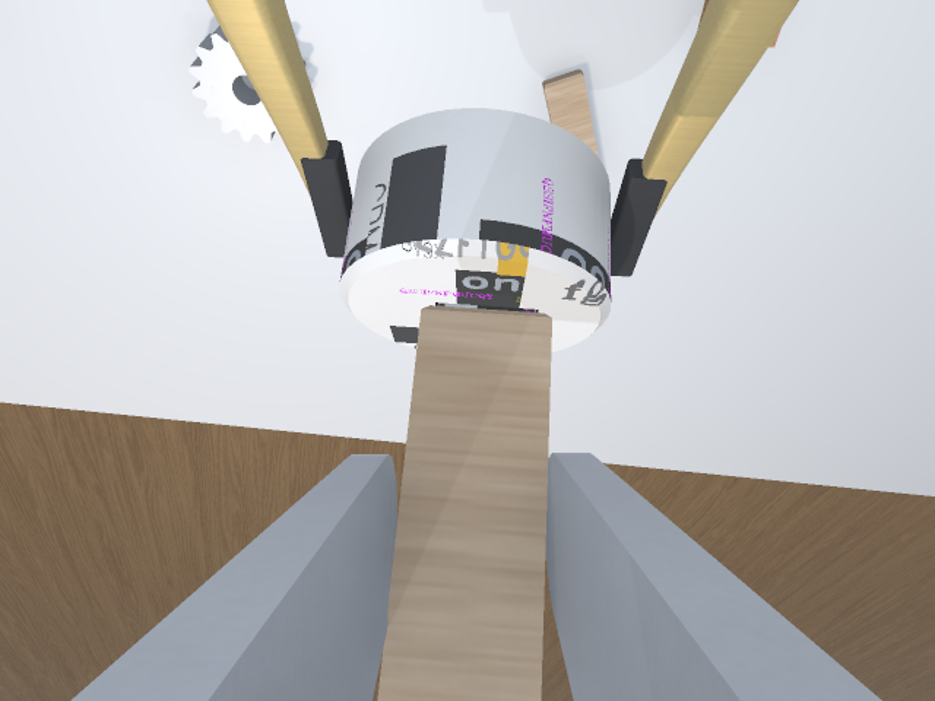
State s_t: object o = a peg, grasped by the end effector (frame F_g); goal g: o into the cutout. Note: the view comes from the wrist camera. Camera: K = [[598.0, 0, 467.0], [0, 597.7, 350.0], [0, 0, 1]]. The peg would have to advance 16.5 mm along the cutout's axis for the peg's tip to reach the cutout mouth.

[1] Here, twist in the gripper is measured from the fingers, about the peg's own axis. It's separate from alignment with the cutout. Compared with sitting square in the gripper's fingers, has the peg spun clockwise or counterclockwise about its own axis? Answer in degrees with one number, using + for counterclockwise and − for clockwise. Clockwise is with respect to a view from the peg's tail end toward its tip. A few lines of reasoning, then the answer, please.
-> Across its tip, its midline runs from (431, 312) to (541, 320)
Square in the fingers, that would run from (431, 312) to (541, 320)
So it's rolled about 0°
Answer: 0
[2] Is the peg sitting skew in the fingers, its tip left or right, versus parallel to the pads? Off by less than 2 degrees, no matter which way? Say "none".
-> Right
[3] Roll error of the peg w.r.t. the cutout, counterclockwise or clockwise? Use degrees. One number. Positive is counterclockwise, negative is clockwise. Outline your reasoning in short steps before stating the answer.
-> Across its tip, its midline runs from (431, 312) to (541, 320)
Matched to the cutout, that would run from (431, 312) to (541, 320)
So it's rolled about 0°
Answer: 0
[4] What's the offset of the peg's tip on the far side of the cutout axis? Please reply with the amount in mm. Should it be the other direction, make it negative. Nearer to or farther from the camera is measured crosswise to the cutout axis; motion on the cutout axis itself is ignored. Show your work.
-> Tip at (486, 316), cutout at (486, 315)
Gap along the axis ≈ 16.5 mm
Pushed straight in, it lands at (492, 228)
Its miss has a component of 86.2 px to the near side
Scale that way ≈ 2.28 px/mm
Offset = 86.2 / 2.28 = 37.8 mm
Answer: -37.8
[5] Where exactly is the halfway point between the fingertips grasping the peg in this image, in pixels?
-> (471, 510)
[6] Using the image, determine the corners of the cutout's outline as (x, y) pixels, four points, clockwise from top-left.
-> (434, 302), (539, 309), (533, 328), (437, 321)
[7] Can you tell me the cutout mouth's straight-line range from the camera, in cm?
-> 13.8 cm
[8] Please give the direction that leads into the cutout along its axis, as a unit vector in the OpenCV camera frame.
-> [0.08, -0.94, 0.34]
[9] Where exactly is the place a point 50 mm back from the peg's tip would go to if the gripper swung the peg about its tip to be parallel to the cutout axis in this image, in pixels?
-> (461, 663)
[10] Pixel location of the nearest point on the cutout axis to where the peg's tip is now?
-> (481, 384)
